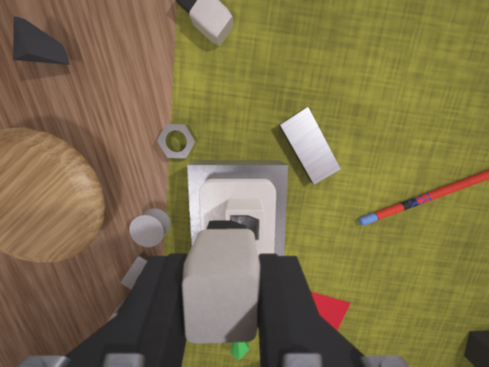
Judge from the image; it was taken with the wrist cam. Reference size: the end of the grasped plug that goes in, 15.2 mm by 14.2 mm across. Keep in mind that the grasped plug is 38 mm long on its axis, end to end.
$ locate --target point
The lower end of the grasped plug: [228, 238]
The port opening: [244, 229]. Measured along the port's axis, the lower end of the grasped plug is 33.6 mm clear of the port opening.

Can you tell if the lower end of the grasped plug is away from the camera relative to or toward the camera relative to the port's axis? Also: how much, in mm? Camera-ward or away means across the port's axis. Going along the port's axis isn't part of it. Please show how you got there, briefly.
Tip at [228, 238], port at [244, 229]
Gap along the axis ≈ 33.6 mm
Pushed straight in, it lands at [232, 210]
Its miss has a component of 17.9 px toward the camera
Scale that way ≈ 1.72 px/mm
Offset = 17.9 / 1.72 = 10.4 mm
Answer: 10.4 mm toward
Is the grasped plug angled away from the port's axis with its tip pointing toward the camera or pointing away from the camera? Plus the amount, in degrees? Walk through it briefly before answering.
If it were straight, the grasped plug would be seen about 26° from end-on
It's seen about 25° from end-on
Its back end leans 26 - 25 = 1° toward the camera, so its tip points away from the camera
Answer: 1° away
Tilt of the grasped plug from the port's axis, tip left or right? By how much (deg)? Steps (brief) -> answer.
Tip at [228, 238]
30 mm back along its center line: [223, 287]
If it were straight, that would be at [220, 289]
The difference has a component of 2.8 px right
At about 3.86 px/mm, that's 2.8 / 3.86 = 0.7 mm
Its back end leans asin(0.7 / 30) = 1° that way, so its tip points left
Answer: 1° left
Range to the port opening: 12.3 cm
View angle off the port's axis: 23°
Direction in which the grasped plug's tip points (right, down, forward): [-0.03, -0.20, 0.98]
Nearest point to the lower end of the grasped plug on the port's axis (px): [245, 263]
